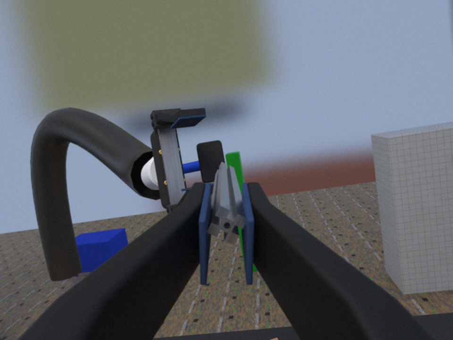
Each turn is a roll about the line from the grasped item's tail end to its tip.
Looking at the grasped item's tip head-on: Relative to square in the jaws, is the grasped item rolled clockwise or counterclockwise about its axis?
Counterclockwise
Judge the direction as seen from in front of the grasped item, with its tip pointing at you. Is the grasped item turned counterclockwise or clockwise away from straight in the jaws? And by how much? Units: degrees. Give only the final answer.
26° counterclockwise
